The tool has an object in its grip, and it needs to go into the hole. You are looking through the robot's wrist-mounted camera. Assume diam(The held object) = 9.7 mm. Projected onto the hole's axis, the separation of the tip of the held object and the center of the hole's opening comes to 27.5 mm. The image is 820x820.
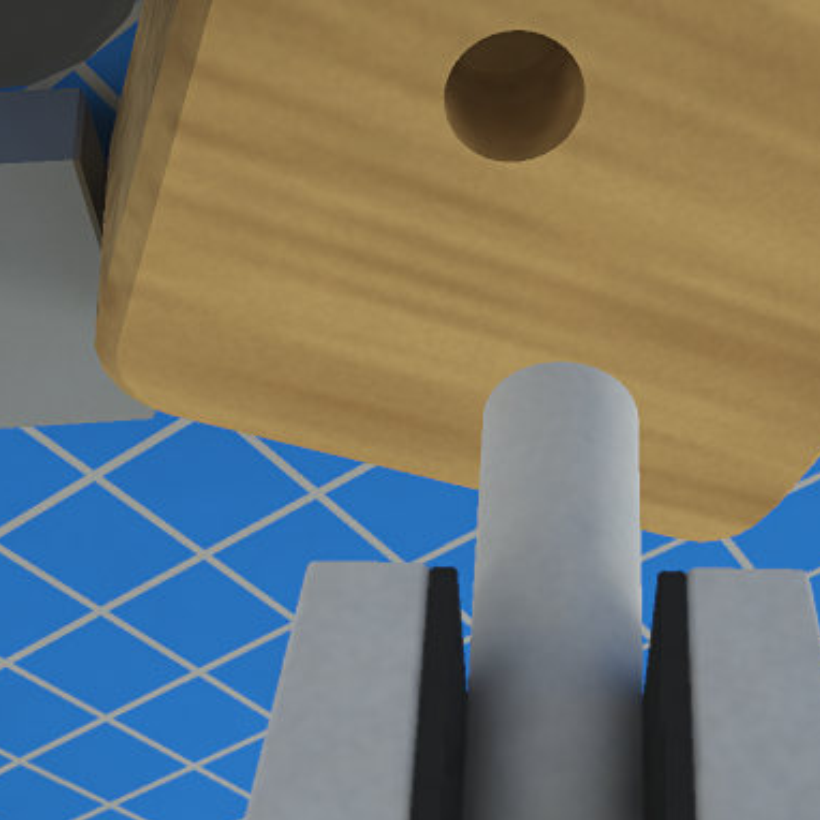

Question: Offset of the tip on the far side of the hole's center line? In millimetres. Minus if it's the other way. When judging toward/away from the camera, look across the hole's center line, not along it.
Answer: 3
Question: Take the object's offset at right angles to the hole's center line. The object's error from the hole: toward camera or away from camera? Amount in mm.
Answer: Away from camera, 3 mm.
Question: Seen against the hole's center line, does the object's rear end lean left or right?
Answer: Left
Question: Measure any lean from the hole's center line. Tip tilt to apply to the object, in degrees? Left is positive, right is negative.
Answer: +7°
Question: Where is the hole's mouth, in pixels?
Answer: [514, 99]
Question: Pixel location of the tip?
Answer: [560, 407]
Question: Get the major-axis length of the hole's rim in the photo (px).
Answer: 142 px
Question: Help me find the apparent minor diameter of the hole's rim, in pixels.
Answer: 130 px
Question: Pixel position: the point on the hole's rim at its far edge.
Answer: [524, 160]
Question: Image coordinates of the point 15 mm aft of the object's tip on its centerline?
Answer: [557, 597]
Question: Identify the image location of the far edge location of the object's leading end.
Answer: [567, 448]
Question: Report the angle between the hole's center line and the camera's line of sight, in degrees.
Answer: 34°
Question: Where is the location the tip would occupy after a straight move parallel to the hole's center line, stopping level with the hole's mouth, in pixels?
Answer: [517, 135]
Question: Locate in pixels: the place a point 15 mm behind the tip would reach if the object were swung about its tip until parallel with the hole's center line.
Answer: [590, 595]
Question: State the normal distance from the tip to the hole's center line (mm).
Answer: 3 mm
